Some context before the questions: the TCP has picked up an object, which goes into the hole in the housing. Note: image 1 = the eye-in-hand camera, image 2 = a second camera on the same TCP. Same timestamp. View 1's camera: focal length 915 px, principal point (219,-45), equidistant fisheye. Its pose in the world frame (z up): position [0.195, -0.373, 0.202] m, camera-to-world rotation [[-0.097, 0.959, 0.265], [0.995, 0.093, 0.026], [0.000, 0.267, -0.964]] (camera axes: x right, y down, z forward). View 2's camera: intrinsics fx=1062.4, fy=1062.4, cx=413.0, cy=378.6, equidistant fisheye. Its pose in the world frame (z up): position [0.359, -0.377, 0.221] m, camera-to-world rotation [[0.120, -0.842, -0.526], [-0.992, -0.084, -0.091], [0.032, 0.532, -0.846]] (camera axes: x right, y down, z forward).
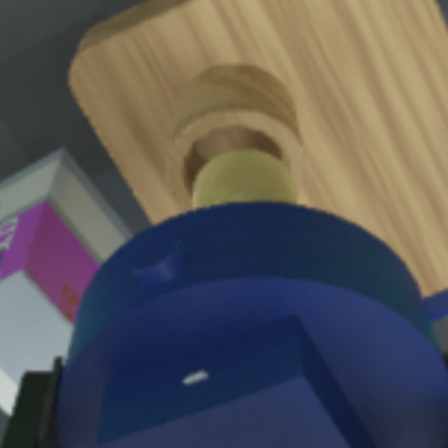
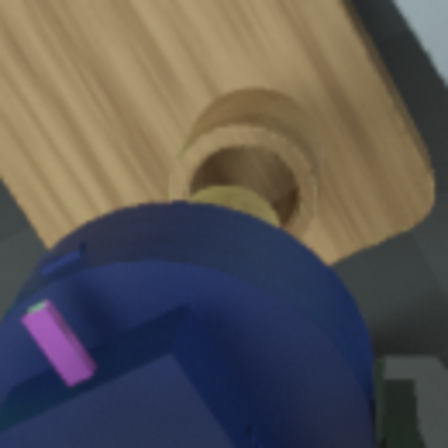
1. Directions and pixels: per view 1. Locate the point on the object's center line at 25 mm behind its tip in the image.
(248,267)
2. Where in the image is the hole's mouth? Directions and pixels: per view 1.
(236,172)
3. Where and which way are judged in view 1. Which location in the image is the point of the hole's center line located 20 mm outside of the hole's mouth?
(238,226)
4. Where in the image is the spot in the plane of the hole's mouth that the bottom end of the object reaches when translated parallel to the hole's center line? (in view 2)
(235,208)
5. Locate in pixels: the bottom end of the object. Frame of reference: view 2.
(228,233)
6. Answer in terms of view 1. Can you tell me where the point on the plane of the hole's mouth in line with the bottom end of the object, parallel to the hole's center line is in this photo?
(243,163)
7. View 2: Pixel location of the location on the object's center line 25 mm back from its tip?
(208,300)
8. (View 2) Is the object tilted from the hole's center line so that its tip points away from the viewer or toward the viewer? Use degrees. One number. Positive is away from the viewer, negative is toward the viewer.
0
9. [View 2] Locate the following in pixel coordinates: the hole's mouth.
(241,198)
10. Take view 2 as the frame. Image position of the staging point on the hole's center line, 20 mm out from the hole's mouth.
(228,244)
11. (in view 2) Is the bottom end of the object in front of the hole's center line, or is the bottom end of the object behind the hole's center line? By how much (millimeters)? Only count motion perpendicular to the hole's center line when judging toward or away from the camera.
2.4 mm behind
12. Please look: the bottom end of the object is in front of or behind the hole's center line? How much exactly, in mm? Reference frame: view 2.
2.4 mm behind
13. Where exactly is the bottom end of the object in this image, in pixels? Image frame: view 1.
(244,191)
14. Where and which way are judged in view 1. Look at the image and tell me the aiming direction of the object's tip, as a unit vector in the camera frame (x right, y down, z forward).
[0.00, -0.27, 0.96]
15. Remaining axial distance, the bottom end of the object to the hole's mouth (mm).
11.1 mm
